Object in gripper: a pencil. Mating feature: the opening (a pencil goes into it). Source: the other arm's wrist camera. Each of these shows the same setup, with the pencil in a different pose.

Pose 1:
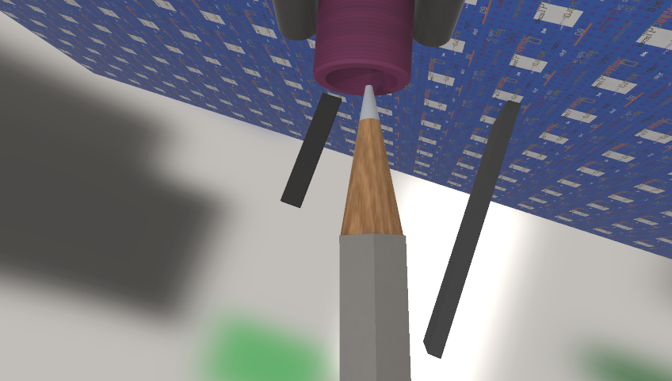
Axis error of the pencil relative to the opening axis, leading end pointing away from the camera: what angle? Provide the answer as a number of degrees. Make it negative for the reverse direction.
6
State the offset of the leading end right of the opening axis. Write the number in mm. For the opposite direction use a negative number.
1.2
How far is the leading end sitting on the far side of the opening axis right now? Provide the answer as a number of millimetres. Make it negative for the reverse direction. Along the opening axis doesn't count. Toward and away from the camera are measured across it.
1.5
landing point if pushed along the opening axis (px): (368, 85)
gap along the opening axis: 0.2 mm

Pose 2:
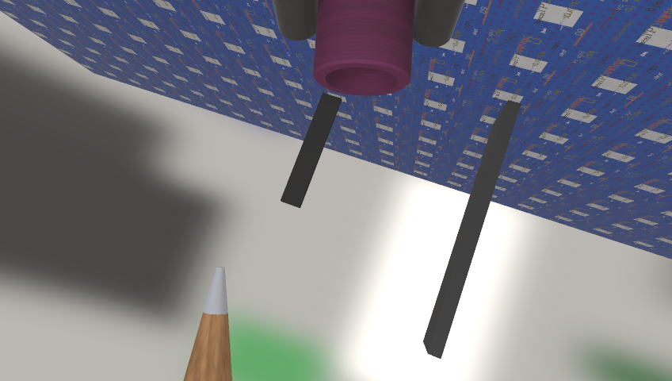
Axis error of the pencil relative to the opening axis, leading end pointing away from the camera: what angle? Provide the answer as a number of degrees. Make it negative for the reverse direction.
3
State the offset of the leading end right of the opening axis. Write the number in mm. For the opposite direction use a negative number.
-17.3
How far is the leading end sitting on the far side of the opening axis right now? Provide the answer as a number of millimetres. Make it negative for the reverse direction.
-3.4
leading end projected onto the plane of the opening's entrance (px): (240, 59)
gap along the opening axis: 27.9 mm

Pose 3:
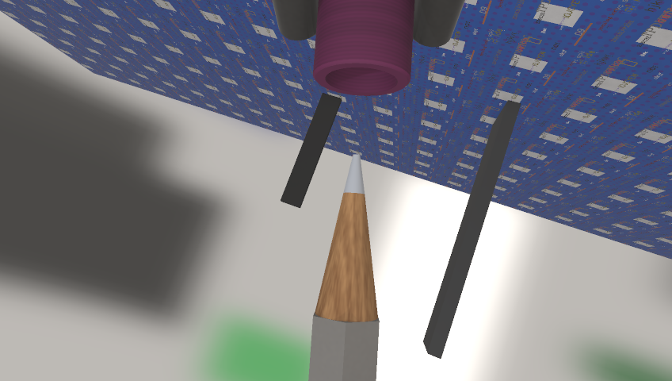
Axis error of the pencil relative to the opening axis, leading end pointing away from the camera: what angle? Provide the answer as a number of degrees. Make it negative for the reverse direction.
0
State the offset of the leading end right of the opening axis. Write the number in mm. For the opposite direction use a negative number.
0.0
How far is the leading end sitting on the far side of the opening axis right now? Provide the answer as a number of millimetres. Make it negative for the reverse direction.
0.0
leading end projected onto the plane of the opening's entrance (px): (361, 81)
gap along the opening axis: 11.1 mm
